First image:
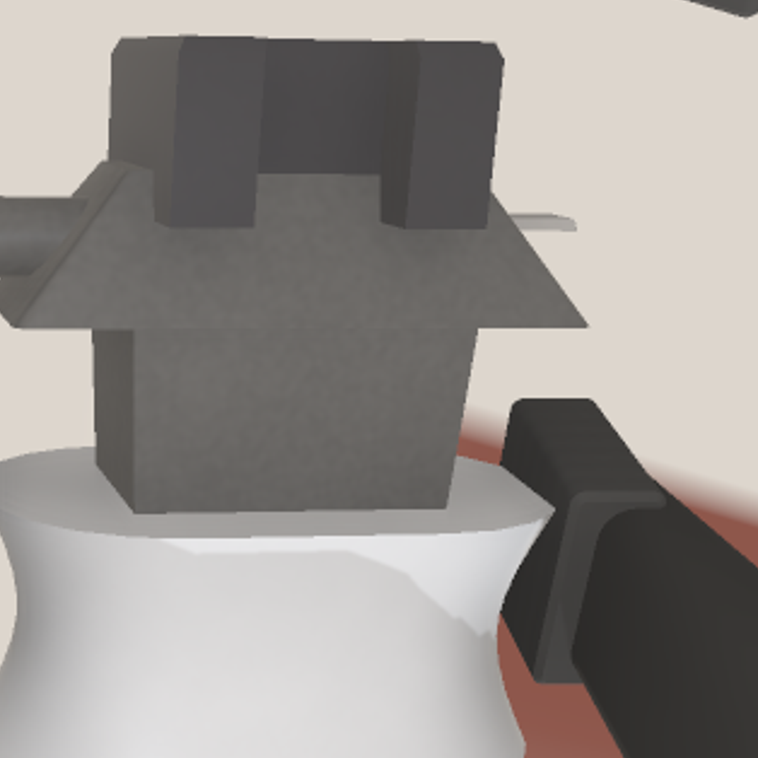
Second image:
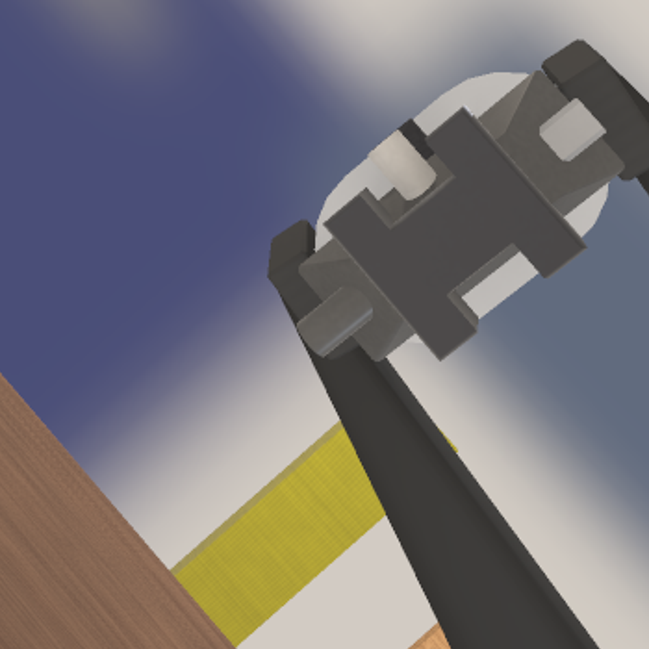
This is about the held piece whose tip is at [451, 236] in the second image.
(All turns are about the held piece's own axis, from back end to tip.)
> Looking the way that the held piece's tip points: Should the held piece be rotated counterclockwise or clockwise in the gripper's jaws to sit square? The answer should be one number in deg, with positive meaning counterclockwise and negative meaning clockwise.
+6.8
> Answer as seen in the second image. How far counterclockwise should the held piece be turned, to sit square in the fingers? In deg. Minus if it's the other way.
-6.8
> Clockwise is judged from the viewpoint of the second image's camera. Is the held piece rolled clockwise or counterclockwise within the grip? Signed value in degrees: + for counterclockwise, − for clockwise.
+6.8
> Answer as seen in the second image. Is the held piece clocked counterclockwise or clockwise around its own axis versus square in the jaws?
Counterclockwise
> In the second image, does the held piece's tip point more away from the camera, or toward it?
Toward
